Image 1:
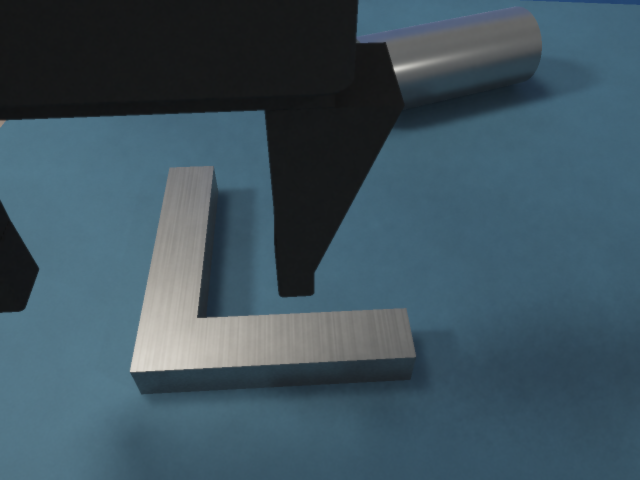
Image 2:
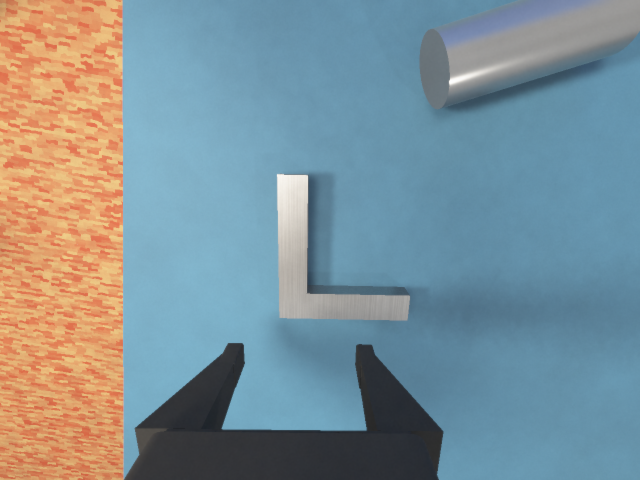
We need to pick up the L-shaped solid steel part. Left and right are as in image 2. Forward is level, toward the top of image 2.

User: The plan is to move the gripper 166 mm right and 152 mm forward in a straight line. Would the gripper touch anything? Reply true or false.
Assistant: false
